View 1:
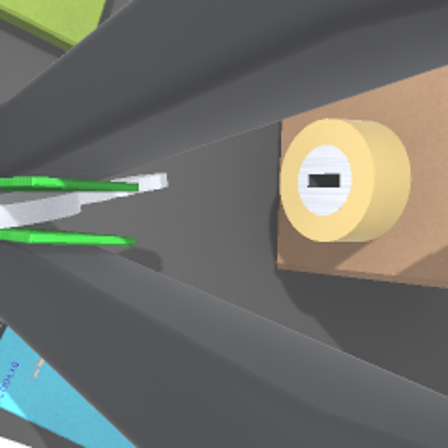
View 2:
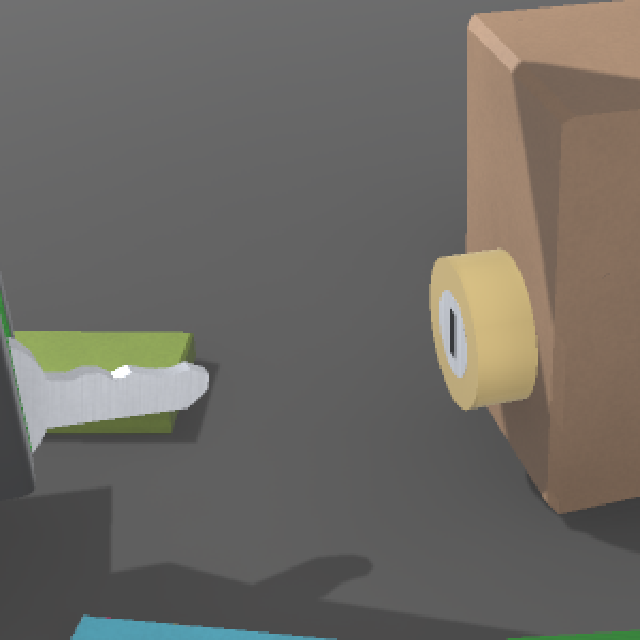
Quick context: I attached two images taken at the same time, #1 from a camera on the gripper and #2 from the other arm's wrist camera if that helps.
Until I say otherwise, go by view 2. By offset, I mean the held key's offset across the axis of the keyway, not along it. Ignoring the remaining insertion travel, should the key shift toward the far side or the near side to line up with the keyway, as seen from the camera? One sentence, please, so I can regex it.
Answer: It should shift toward the far side.
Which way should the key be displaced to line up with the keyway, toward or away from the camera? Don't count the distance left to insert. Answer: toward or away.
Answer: away
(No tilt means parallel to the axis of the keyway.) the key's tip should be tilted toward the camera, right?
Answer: yes
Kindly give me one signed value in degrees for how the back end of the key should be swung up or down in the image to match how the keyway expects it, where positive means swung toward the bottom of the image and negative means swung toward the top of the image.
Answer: +2°
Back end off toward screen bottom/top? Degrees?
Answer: Toward screen top, 2°
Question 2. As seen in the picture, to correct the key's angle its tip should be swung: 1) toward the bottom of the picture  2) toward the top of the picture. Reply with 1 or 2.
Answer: 2
